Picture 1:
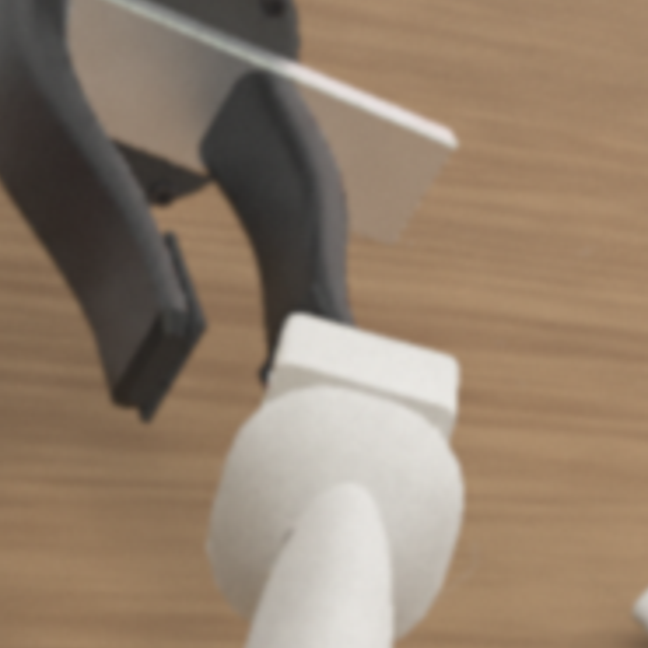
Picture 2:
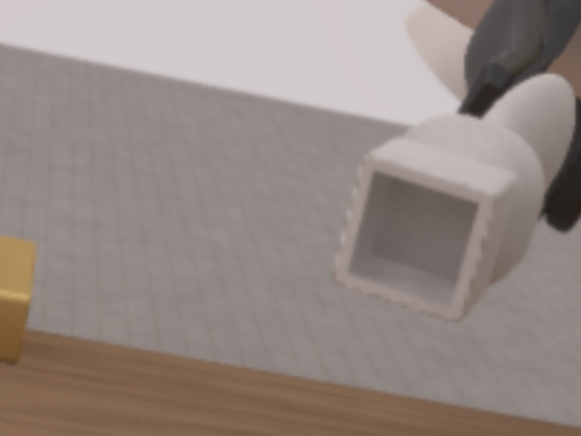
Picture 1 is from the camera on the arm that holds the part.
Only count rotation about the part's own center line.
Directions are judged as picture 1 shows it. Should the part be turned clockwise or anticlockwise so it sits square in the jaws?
Anticlockwise
